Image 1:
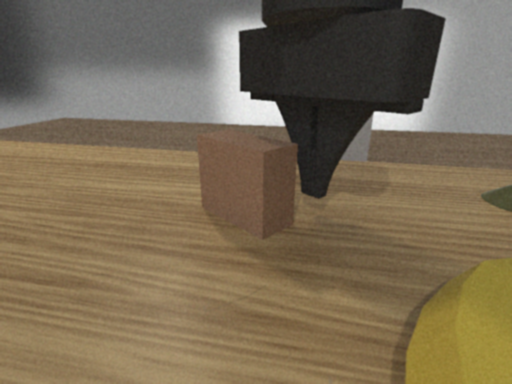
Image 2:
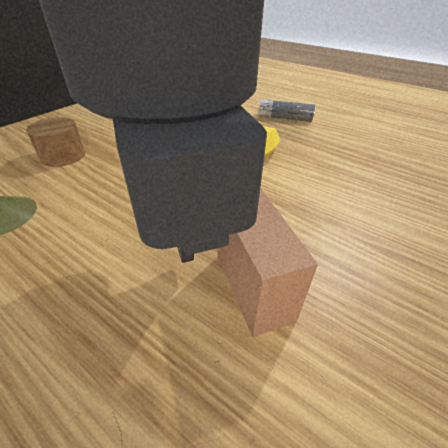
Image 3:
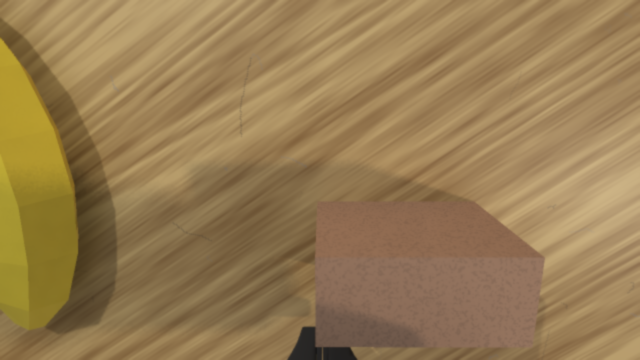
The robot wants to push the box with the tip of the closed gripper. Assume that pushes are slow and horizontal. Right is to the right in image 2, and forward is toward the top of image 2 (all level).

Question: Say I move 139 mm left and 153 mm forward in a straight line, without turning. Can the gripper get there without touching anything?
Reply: No.
